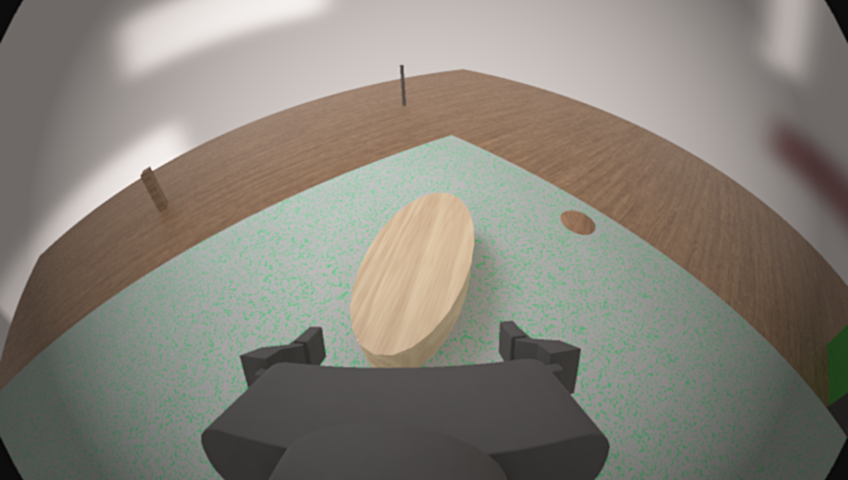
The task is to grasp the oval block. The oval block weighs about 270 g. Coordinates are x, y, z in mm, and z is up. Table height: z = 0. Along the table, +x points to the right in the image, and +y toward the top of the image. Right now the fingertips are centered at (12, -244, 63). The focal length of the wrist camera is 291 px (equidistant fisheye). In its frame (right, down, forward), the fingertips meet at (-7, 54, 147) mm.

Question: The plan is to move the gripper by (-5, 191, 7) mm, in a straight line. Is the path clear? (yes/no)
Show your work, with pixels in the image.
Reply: Path of the gripper's tip: (410, 343) to (411, 159)
Height above the table: 63 mm to 70 mm
Nothing is in the way.
Answer: yes

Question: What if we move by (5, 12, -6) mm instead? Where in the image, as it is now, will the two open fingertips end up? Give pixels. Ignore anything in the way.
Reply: (338, 329) and (501, 324)
